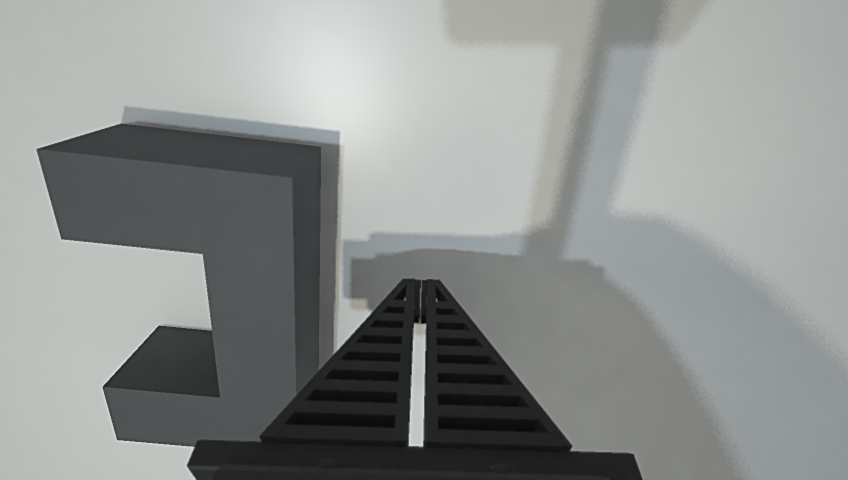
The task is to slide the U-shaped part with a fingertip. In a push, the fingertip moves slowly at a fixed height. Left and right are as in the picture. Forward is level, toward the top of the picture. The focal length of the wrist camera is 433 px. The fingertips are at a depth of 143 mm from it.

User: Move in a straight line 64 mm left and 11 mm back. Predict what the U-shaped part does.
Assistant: It slides along with almost no turn.

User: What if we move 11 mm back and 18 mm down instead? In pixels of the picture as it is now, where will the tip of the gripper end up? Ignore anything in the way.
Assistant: (422, 282)

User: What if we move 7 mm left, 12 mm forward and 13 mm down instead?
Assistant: (402, 233)

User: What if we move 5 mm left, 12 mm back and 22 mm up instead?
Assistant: (402, 356)

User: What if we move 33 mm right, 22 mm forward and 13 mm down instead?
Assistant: (519, 206)

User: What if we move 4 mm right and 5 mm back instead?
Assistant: (433, 296)

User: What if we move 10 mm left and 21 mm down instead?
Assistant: (395, 254)
